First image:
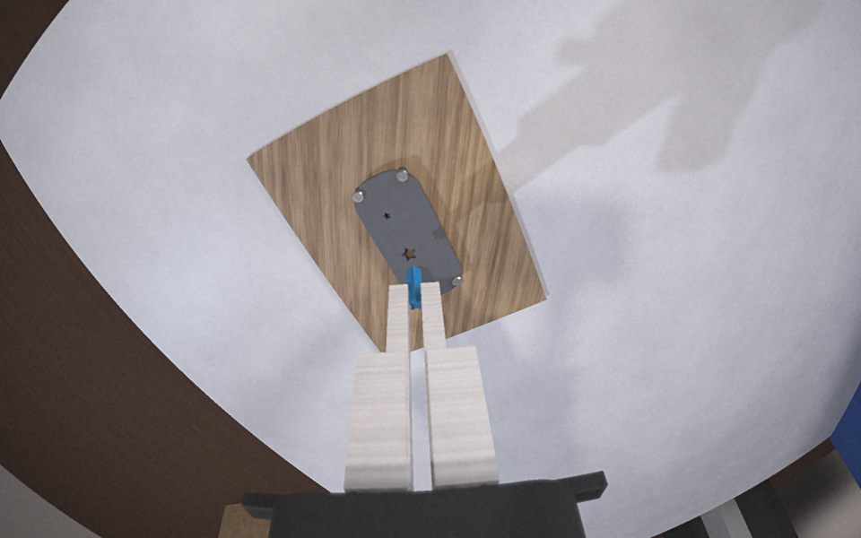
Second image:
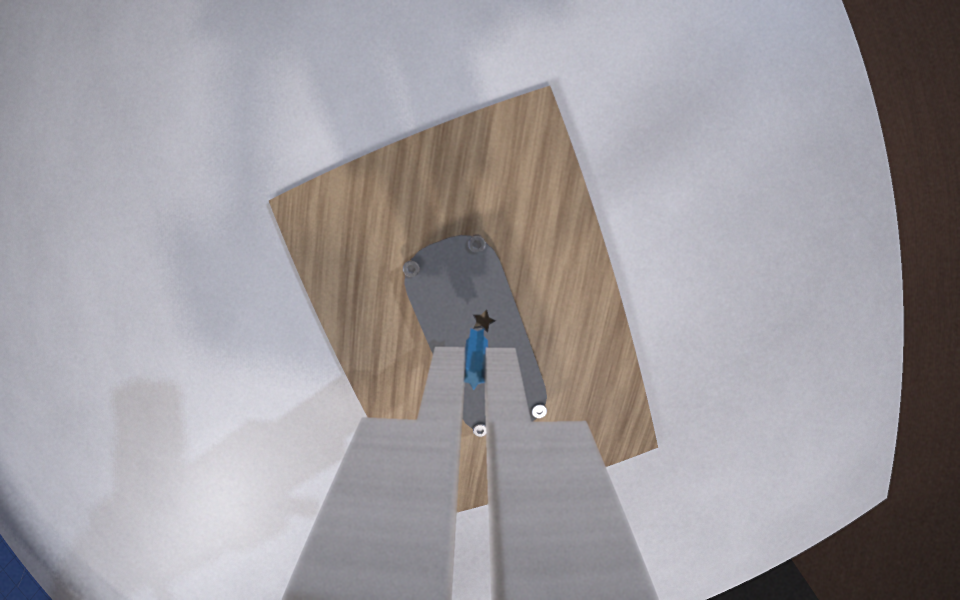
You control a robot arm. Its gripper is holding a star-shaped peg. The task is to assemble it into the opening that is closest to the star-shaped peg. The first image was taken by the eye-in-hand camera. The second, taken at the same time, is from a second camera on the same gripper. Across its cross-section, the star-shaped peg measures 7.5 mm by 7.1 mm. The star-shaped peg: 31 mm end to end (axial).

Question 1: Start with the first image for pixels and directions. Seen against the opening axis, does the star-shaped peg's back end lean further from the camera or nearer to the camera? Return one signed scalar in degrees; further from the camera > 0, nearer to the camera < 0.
-2
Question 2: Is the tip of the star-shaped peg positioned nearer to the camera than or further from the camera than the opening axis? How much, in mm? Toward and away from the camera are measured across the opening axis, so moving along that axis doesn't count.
Nearer, 0.1 mm
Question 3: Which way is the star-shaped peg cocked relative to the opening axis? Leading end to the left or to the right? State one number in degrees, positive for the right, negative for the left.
-1
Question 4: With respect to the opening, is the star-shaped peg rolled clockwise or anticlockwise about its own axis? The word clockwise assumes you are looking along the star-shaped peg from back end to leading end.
Clockwise
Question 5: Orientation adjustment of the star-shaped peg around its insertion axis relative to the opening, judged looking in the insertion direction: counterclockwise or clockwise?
counterclockwise
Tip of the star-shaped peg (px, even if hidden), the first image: (413, 270)
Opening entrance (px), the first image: (408, 254)
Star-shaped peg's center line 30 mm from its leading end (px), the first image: (415, 303)
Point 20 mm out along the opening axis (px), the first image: (409, 274)
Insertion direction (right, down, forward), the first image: [-0.05, -0.54, 0.84]
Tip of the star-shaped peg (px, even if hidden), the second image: (477, 336)
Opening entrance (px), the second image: (483, 321)
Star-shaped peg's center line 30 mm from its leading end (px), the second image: (474, 376)
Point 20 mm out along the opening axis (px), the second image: (483, 339)
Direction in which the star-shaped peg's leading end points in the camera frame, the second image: [0.03, -0.30, 0.95]
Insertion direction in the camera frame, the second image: [0.00, -0.27, 0.96]
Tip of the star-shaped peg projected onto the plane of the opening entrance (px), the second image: (477, 321)
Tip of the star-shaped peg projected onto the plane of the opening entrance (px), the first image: (412, 254)
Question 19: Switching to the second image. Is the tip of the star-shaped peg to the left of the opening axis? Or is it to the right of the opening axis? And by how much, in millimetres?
Left, 2.1 mm
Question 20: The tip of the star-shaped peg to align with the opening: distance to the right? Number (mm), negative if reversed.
2.1
